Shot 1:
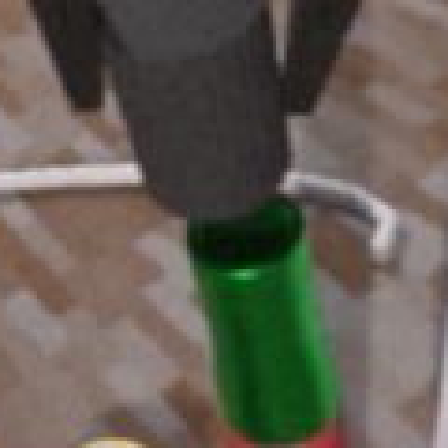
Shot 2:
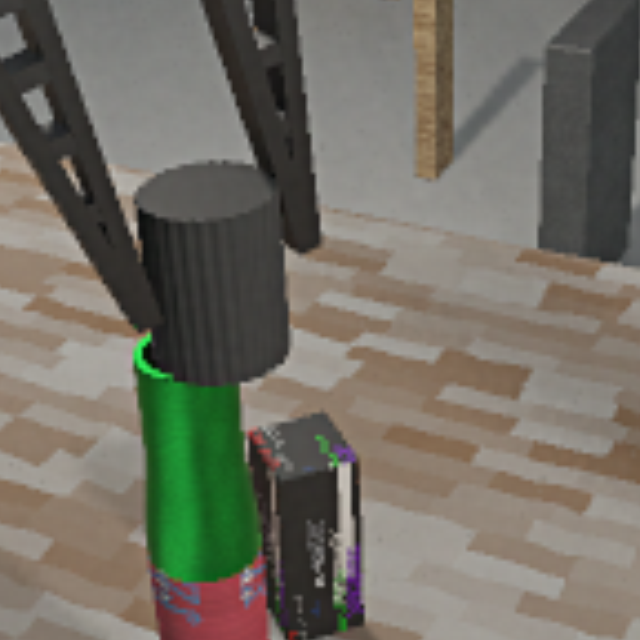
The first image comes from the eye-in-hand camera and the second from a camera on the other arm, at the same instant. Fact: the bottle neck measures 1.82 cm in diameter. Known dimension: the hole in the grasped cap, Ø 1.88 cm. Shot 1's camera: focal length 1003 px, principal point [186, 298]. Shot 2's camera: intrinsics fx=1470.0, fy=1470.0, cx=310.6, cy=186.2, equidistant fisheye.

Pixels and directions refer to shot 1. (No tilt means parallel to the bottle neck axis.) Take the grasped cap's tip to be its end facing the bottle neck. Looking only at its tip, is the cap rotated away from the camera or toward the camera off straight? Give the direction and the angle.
Away from the camera, 3°

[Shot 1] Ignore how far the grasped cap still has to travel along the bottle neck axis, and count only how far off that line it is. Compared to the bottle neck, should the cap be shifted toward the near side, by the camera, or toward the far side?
Toward the near side, 10 mm.

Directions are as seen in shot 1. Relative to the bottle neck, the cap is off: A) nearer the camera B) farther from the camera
B
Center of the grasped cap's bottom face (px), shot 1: [216, 165]
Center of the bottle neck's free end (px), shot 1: [243, 228]
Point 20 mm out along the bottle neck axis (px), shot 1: [221, 124]
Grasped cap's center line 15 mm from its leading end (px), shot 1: [199, 89]
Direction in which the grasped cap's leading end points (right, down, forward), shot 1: [0.19, 0.60, 0.77]
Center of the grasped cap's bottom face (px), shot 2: [222, 350]
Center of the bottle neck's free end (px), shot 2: [184, 350]
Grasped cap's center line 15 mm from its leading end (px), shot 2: [214, 271]
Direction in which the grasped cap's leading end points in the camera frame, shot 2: [0.06, 0.91, 0.41]
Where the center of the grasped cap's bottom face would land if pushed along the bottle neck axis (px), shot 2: [224, 372]
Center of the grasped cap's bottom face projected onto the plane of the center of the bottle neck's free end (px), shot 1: [221, 186]
